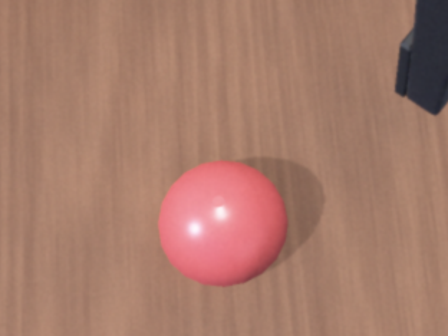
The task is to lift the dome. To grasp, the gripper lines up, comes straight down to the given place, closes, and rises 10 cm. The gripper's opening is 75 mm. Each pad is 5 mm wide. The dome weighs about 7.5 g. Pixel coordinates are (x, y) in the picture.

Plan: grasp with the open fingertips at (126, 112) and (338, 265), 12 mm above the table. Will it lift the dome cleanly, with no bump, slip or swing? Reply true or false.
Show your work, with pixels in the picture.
Way in: clear.
The fingers overlap it by 6 mm from their tips.
They meet a corner or a slope.
That's too steep for friction to hold.
Answer: false
